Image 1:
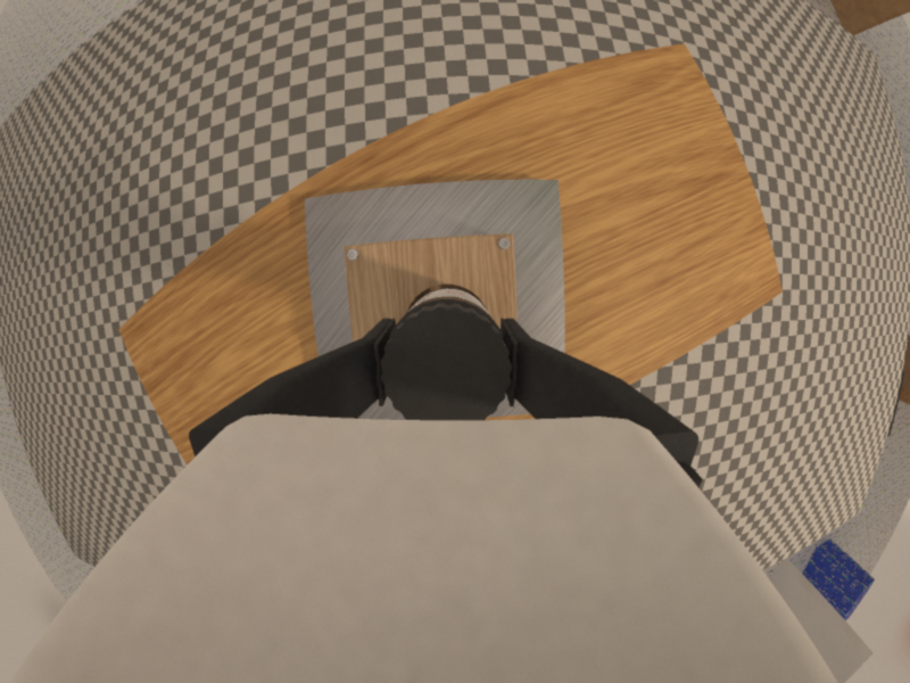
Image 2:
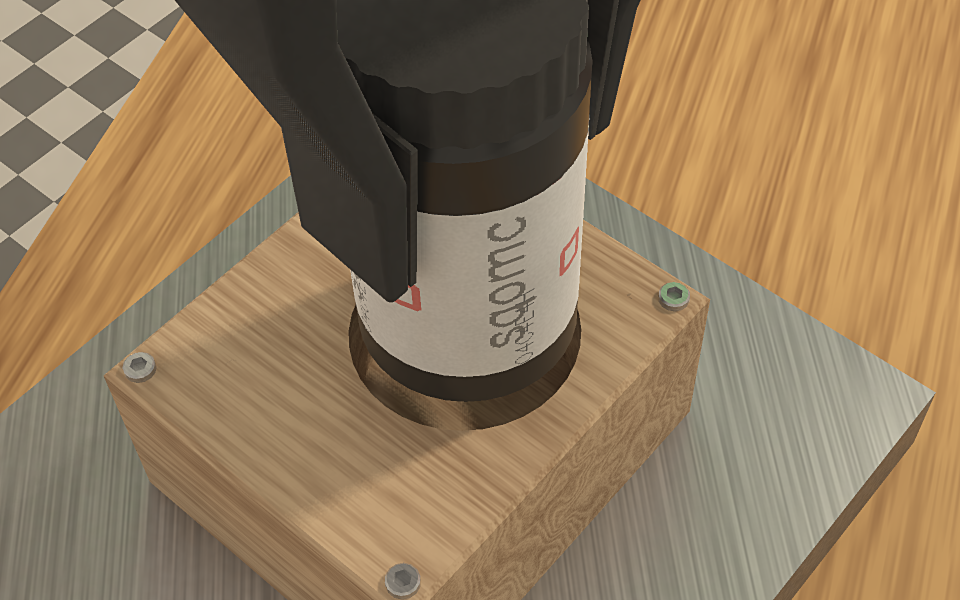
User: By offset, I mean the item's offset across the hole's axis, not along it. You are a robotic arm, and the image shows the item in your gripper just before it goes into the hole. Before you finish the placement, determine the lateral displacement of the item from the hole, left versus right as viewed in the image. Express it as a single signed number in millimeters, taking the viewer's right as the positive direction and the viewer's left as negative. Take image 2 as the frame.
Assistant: +0.8 mm
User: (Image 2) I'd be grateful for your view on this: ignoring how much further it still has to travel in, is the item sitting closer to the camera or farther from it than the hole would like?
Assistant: farther
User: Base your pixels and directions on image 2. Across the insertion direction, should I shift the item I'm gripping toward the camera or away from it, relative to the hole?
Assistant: I should shift it toward the camera.
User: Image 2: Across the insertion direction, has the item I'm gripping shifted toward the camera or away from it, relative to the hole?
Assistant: It has shifted away from the camera.
